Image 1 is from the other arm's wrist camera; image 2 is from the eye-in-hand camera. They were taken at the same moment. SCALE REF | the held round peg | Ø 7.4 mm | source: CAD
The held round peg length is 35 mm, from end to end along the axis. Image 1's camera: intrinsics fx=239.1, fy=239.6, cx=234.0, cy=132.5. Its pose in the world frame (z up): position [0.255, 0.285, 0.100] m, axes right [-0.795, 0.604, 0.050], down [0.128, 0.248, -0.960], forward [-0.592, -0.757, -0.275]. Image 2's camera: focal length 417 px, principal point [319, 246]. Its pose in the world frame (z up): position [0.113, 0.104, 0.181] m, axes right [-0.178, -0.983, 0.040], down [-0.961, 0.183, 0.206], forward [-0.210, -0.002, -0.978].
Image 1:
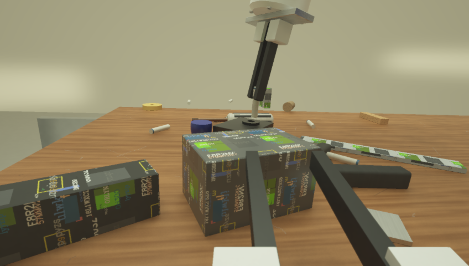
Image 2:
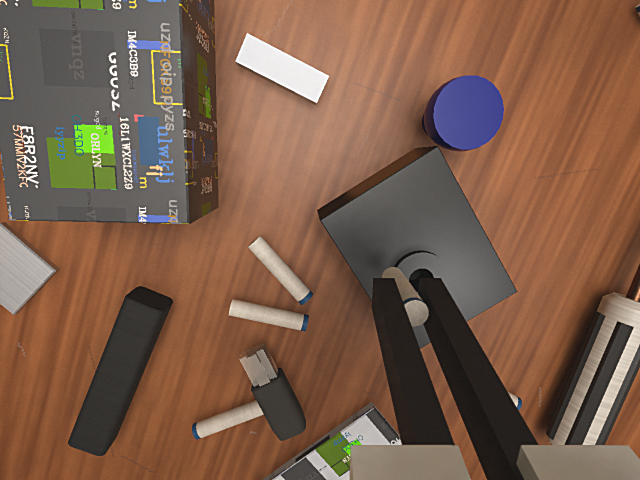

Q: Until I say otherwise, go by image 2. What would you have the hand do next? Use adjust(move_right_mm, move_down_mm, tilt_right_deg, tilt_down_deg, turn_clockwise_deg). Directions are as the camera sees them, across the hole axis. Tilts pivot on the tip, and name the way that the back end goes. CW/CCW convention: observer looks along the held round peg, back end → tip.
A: adjust(12.7, 3.8, 2, 0, 0)
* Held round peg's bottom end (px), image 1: [254, 117]
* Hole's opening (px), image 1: [251, 121]
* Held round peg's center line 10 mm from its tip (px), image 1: [255, 108]
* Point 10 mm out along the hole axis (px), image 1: [251, 113]
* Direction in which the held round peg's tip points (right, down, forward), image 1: [-0.07, 0.95, 0.31]
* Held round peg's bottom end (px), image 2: [392, 277]
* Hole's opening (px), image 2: [421, 280]
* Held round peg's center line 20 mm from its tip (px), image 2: [403, 295]
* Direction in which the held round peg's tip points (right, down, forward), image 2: [0.00, -0.21, 0.98]
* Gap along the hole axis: 8.0 mm
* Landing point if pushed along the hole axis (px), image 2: [387, 271]
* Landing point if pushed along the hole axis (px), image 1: [253, 123]
